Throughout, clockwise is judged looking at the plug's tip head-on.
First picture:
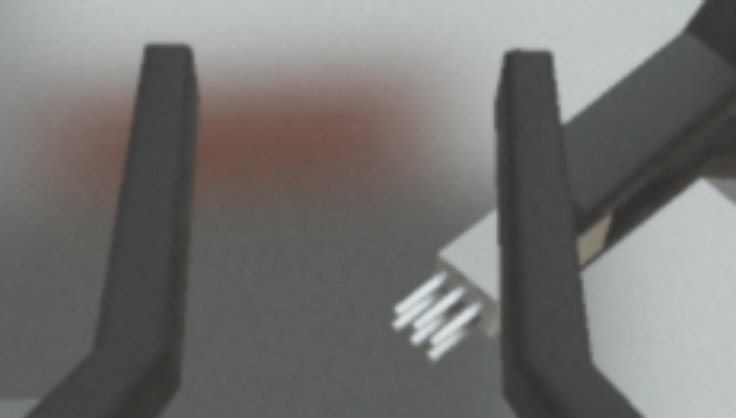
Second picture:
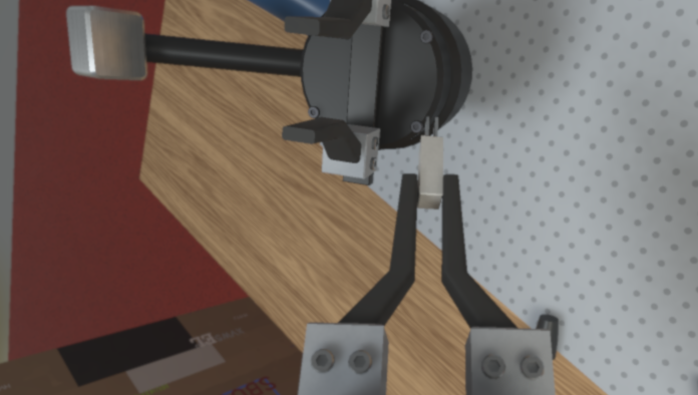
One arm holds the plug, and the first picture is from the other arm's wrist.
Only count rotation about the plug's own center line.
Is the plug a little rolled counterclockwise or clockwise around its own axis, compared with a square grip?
Counterclockwise
